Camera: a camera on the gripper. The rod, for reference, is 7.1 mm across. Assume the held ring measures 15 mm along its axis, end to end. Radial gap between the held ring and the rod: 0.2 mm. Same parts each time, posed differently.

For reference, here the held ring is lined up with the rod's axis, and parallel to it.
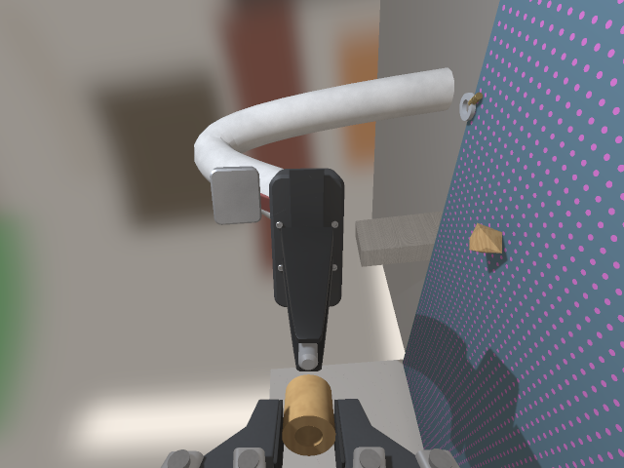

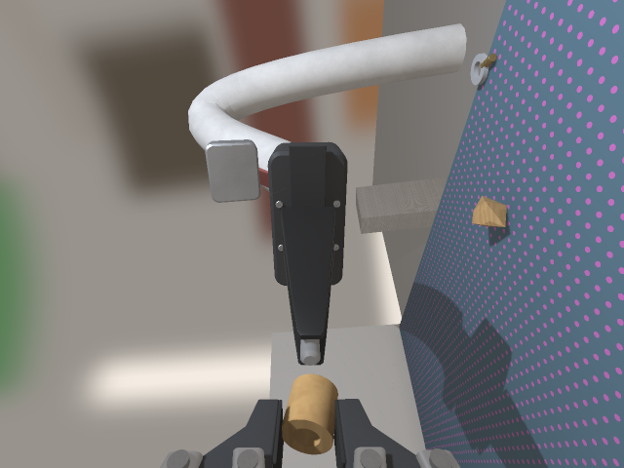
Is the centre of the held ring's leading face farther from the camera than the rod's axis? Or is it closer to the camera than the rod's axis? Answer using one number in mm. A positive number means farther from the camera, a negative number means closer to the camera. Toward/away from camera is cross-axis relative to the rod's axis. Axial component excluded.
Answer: -0.5
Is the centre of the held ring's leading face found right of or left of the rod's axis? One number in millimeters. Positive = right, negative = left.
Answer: 1.3
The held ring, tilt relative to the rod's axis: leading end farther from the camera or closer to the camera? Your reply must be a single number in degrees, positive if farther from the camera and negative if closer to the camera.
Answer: -0.3
